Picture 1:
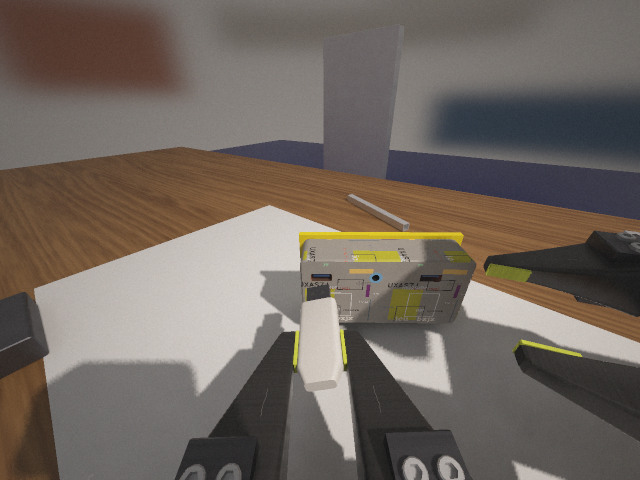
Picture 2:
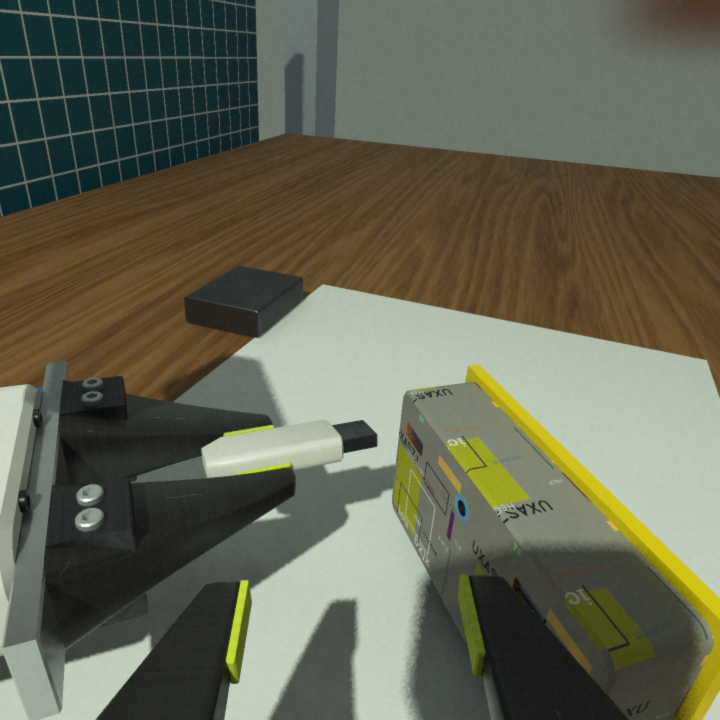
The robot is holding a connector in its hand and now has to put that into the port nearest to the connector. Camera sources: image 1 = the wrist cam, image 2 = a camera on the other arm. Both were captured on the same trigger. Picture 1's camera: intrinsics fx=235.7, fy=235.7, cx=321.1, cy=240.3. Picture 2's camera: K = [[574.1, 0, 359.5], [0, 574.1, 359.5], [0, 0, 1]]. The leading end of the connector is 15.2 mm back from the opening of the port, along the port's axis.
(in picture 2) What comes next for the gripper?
Swing the connector's rear end 2 degrees further from the camera, pivoting on its tip. Roll it 12 degrees clockwise, as seen from its rear end. Move the connector 4.1 mm toward the bottom of the picture and 1.9 mm further from the camera. Then push it straight in.

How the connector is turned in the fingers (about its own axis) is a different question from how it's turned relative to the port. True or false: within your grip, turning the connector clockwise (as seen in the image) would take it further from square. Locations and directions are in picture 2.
False

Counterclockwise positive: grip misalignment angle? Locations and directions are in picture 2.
+12°
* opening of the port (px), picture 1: [321, 277]
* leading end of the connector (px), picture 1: [318, 288]
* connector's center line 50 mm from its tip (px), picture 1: [320, 383]
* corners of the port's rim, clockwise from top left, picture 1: [310, 274], [331, 274], [331, 280], [311, 280]
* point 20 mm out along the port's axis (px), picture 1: [320, 301]
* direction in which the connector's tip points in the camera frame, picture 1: [-0.02, -0.50, 0.87]
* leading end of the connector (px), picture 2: [370, 432]
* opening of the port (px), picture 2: [414, 439]
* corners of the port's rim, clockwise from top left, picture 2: [407, 421], [423, 444], [421, 457], [406, 434]
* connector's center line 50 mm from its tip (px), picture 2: [207, 462]
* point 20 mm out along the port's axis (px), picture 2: [356, 448]
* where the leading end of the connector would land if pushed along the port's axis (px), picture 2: [414, 426]
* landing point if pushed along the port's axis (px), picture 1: [319, 271]
